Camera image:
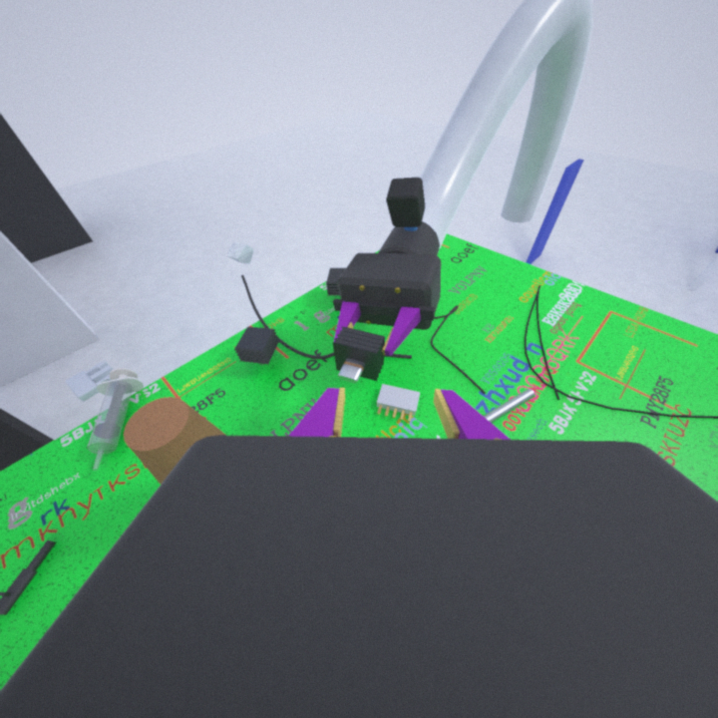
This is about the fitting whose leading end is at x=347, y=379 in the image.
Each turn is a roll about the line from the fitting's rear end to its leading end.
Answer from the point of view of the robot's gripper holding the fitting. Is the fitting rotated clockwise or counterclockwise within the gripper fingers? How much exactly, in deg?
8° counterclockwise
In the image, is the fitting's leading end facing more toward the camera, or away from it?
Toward
